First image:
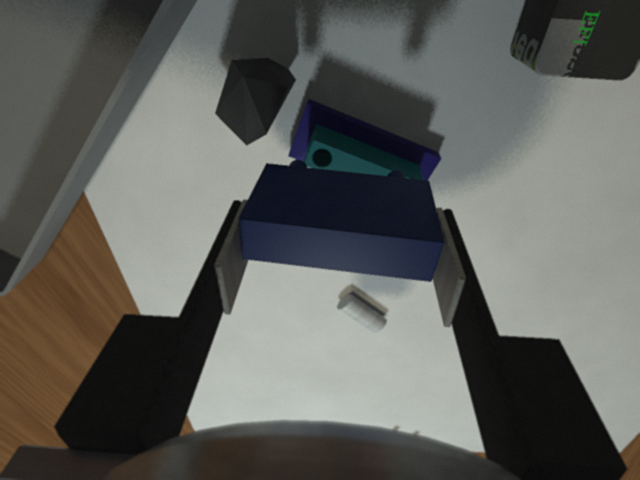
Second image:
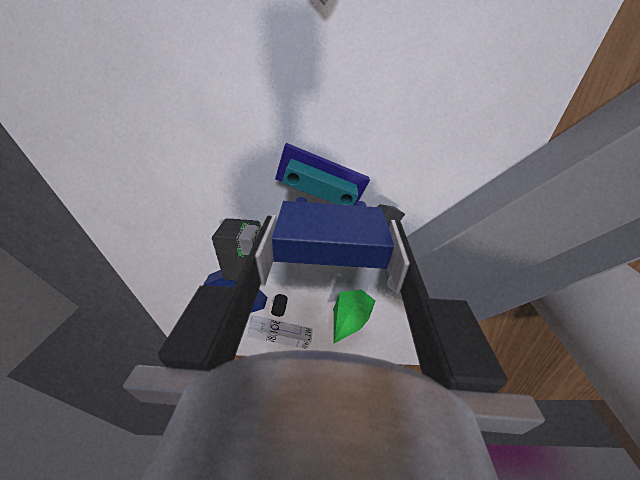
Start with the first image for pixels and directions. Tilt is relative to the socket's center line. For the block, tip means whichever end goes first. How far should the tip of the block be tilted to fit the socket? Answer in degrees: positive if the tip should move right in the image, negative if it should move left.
-2.3°
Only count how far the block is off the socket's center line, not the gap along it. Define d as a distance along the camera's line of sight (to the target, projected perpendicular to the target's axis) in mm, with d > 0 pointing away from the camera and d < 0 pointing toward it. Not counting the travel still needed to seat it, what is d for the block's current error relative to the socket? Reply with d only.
-5.9
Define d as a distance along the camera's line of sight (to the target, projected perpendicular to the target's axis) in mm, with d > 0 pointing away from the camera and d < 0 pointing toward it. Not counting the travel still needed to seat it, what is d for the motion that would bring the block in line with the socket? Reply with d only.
5.9
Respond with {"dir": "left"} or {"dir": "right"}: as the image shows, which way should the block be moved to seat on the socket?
{"dir": "right"}
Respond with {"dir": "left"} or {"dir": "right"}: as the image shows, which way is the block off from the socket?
{"dir": "left"}
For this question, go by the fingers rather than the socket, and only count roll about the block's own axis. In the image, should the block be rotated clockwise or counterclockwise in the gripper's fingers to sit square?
counterclockwise
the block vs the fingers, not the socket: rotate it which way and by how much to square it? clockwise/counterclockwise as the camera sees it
counterclockwise, 3.3°
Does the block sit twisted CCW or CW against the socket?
It sits twisted 17.5° CCW.
